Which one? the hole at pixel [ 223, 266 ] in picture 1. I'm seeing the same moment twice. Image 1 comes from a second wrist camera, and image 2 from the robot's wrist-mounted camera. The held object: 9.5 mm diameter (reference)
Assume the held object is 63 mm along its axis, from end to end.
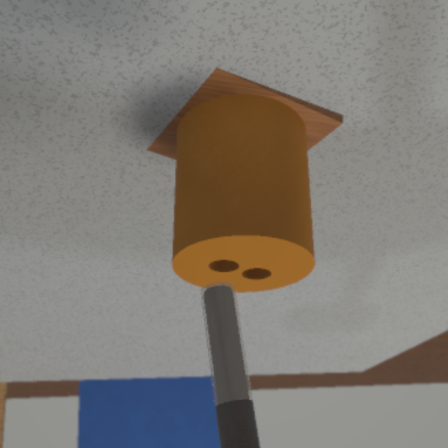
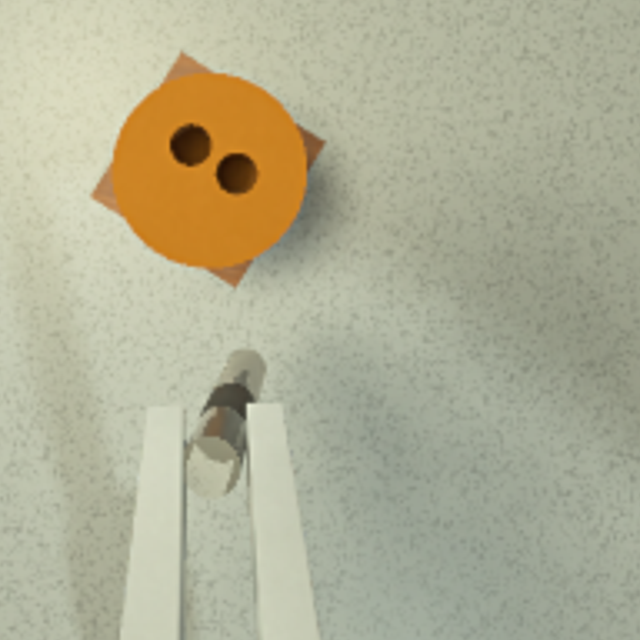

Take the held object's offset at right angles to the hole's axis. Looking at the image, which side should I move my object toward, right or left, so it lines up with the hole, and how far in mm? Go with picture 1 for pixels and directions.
Right, 2.0 mm

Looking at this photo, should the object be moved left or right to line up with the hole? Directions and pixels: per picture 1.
It should be moved right.

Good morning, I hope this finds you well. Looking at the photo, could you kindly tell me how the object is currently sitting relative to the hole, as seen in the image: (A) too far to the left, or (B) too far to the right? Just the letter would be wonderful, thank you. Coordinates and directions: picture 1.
A

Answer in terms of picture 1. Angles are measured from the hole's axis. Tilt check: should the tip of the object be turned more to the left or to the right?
right

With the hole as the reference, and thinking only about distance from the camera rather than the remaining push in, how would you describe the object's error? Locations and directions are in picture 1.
Closer to the camera than the target

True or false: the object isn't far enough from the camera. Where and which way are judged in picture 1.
True
